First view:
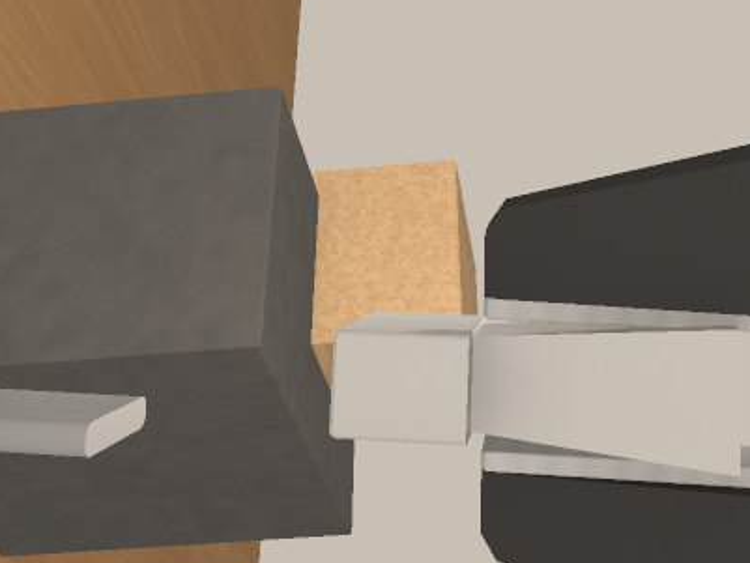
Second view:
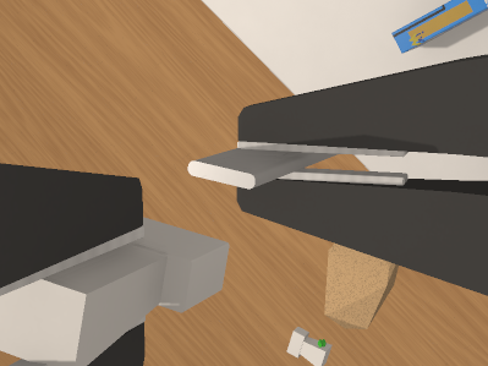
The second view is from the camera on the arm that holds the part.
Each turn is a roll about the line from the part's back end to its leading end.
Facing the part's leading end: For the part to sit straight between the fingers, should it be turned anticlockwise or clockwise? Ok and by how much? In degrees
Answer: Clockwise, 12 degrees
